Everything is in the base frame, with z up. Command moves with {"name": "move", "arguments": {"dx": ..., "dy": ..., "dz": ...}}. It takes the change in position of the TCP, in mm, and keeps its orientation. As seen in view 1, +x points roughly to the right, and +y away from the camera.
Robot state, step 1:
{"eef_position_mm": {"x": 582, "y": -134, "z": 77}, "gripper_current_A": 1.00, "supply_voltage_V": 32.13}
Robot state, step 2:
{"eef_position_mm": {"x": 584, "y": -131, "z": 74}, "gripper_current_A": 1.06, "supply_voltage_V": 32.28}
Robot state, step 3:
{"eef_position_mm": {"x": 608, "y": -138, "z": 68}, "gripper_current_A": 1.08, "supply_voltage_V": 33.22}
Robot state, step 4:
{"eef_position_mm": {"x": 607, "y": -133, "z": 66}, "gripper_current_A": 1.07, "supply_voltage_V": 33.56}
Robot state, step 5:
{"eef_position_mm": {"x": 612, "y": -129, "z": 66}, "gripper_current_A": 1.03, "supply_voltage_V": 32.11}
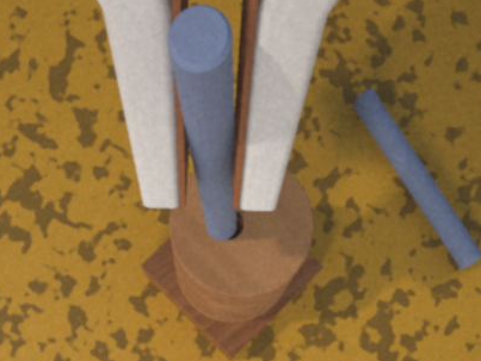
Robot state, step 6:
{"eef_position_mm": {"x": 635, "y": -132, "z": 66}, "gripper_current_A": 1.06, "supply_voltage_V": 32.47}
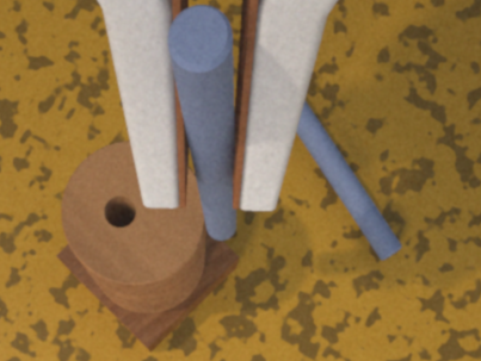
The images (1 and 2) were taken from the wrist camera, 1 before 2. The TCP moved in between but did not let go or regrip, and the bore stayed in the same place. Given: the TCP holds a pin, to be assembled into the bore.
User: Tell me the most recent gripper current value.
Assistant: 1.06 A

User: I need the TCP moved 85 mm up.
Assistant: {"name": "move", "arguments": {"dx": 0, "dy": 0, "dz": 85}}

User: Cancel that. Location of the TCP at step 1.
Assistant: {"x": 582, "y": -134, "z": 77}
